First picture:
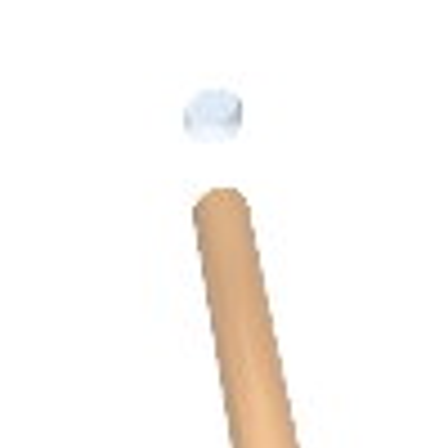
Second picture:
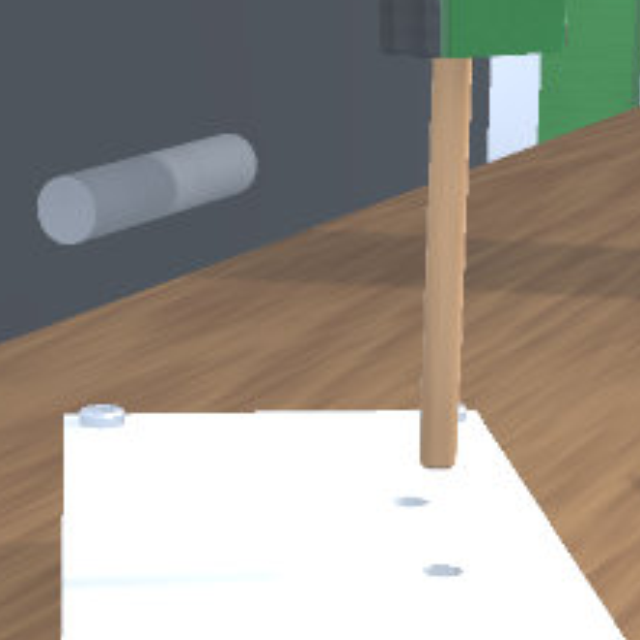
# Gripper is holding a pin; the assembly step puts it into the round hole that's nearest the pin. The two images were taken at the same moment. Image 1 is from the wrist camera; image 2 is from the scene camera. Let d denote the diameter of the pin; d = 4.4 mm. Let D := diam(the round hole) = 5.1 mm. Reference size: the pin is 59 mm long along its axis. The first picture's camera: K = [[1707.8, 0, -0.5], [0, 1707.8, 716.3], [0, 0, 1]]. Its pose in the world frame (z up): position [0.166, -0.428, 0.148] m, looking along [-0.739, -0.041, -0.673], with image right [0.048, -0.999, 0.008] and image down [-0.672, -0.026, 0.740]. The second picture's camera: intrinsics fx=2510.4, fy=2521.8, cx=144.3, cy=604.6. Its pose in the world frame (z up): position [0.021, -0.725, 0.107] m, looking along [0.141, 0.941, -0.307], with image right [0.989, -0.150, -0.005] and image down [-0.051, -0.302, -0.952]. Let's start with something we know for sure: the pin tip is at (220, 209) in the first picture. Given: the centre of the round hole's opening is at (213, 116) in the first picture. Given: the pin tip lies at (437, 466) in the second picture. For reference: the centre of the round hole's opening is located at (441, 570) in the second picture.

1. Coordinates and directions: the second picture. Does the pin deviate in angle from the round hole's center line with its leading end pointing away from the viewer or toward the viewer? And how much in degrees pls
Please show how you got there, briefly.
If it were straight, the pin would be seen about 75° from end-on
It's seen about 75° from end-on
Its tail end leans 75 - 75 = 0°
So: 0°

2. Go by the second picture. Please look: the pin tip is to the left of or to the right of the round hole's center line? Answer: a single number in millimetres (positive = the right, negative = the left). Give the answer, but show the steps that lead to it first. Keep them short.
Leading end at (437, 466), round hole at (441, 570)
Gap along the axis ≈ 12.6 mm
Pushed straight in, it lands at (434, 569)
Its miss has a component of 7.4 px to the left
Scale that way ≈ 8.5 px/mm
Offset = 7.4 / 8.5 = 0.9 mm
So: -0.9
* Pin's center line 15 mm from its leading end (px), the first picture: (241, 324)
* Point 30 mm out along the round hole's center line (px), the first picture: (253, 336)
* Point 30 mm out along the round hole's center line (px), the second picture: (449, 319)
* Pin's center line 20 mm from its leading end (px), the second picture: (443, 296)
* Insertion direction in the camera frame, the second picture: [0.01, 0.95, 0.31]
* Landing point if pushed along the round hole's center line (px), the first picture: (205, 125)
